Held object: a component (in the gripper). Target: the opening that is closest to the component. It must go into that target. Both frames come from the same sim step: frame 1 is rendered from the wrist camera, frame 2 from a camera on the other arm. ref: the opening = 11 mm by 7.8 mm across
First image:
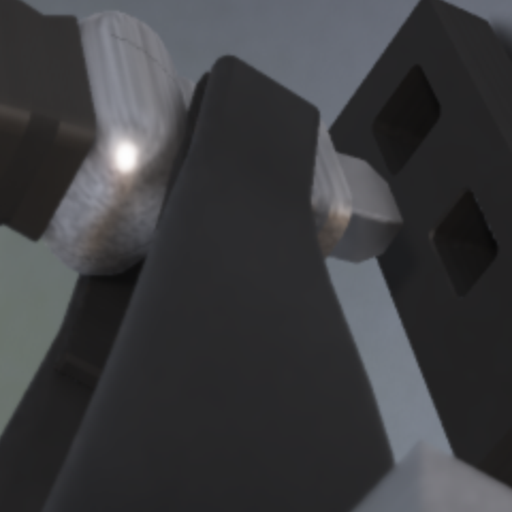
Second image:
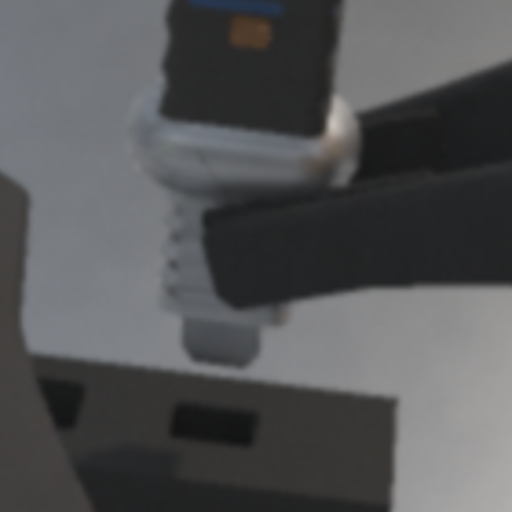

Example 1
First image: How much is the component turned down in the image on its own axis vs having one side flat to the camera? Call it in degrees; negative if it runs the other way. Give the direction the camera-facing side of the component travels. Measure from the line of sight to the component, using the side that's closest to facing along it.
35

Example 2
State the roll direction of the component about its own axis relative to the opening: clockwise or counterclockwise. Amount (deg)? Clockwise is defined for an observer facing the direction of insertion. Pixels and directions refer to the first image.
Clockwise, 1 deg

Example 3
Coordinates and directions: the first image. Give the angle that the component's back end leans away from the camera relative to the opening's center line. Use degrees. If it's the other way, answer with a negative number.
1

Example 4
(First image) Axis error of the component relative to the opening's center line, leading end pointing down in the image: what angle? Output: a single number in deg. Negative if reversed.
-2

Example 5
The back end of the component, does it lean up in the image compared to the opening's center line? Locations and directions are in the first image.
No

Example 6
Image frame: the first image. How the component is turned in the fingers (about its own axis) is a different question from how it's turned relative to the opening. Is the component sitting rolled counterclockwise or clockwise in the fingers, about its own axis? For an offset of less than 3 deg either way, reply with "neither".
neither
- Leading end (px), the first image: (384, 218)
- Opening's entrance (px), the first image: (462, 242)
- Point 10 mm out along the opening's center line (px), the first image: (390, 218)
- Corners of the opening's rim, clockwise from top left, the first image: (466, 185), (498, 251), (457, 301), (428, 234)
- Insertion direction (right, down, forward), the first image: [0.78, 0.27, 0.56]
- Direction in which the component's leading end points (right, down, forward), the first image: [0.81, 0.23, 0.54]
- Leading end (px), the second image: (220, 355)
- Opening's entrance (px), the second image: (213, 423)
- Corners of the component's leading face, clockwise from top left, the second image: (195, 340), (250, 348), (246, 369), (191, 362)
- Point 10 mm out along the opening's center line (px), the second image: (219, 359)
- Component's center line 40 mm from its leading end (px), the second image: (249, 75)
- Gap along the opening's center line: 11 mm
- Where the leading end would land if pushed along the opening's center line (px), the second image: (213, 424)
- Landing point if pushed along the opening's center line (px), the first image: (461, 244)
